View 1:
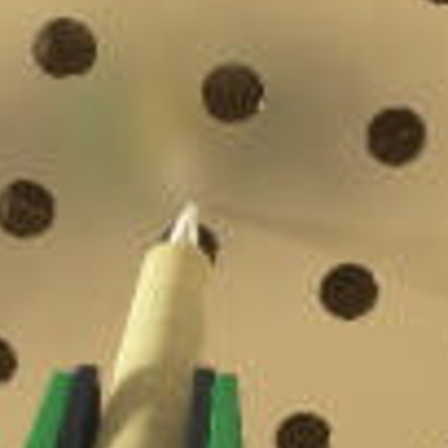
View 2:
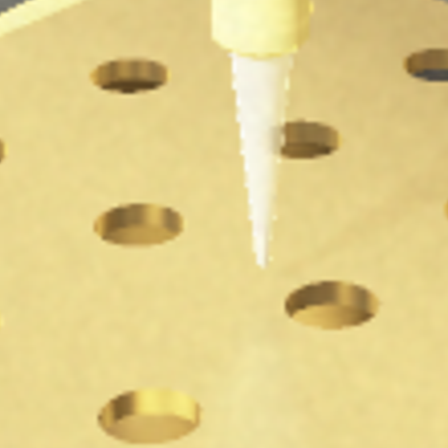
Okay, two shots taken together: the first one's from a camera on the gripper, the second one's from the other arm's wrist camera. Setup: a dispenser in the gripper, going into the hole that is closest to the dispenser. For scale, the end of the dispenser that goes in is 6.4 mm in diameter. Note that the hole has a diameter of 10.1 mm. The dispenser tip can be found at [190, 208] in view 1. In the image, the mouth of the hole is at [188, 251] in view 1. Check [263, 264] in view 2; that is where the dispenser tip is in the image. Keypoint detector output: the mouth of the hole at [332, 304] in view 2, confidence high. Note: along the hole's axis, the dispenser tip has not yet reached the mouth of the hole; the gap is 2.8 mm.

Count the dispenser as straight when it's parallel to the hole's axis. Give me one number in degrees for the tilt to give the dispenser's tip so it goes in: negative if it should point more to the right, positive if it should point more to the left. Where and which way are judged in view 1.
+2°
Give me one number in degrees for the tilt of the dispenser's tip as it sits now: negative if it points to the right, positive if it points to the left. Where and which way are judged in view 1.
-2°
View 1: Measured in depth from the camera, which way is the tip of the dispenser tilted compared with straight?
Toward the camera
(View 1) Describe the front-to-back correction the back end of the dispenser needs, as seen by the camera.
Leaning toward the camera
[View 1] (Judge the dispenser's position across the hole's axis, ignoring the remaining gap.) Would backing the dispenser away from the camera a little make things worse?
No
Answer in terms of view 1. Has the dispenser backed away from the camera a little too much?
No
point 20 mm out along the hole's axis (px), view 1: [184, 296]
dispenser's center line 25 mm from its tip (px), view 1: [179, 266]
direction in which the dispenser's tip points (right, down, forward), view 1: [0.00, -0.23, 0.97]
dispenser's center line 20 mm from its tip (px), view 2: [261, 98]
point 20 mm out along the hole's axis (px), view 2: [331, 135]
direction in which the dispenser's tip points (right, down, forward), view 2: [-0.06, 0.84, 0.53]
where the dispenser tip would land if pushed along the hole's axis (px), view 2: [263, 286]
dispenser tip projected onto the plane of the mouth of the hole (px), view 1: [191, 203]
